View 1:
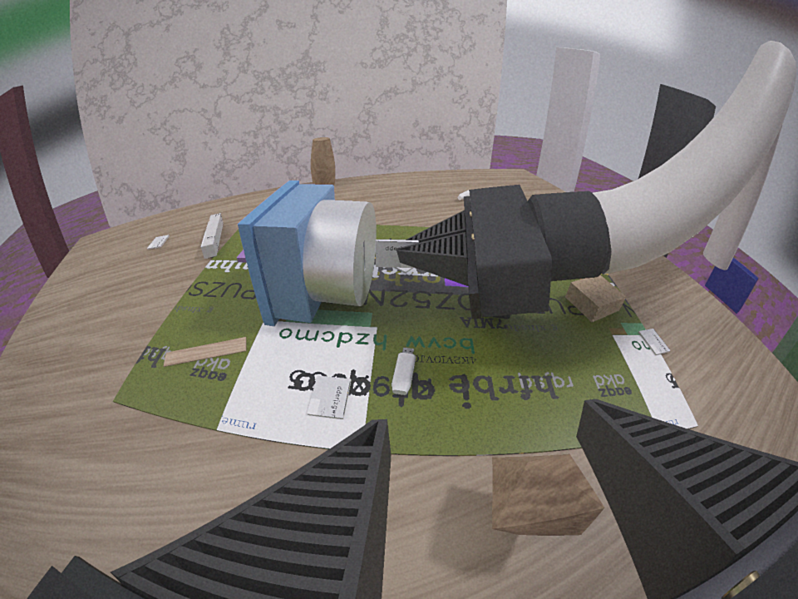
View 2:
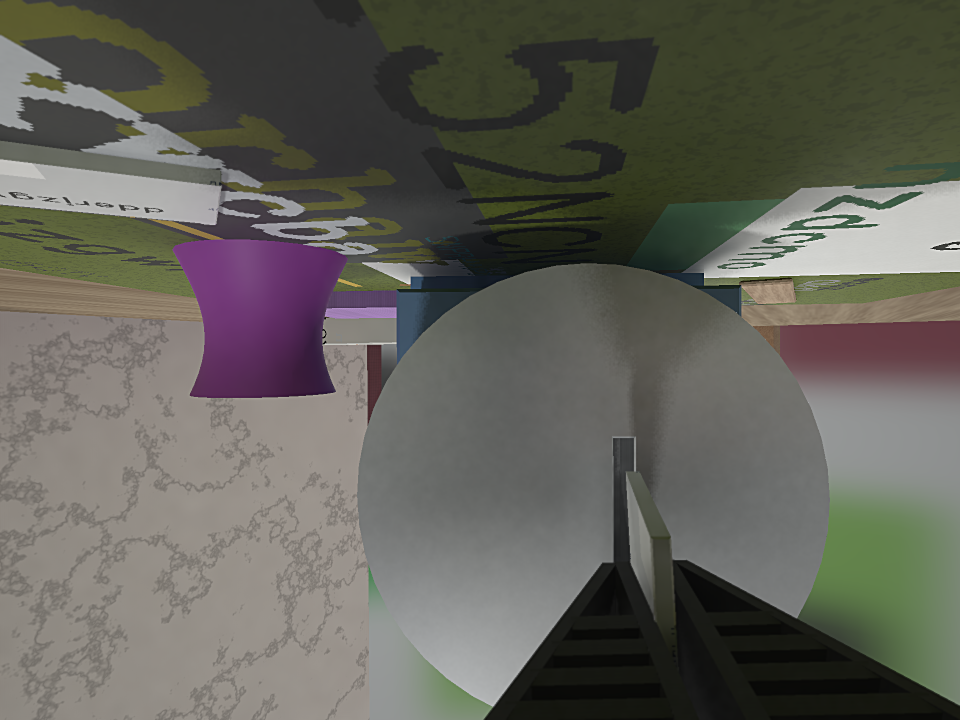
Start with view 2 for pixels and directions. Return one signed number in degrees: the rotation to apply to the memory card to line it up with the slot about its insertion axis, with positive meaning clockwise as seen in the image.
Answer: 3
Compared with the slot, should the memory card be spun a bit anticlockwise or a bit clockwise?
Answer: clockwise
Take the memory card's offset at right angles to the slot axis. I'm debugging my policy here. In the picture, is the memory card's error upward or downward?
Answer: Downward
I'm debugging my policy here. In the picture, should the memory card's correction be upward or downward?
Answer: Upward
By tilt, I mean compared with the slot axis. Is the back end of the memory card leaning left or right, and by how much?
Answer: Left, 7°
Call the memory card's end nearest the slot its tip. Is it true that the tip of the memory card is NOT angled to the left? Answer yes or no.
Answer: yes
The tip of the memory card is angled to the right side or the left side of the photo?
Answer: It is angled to the right side.
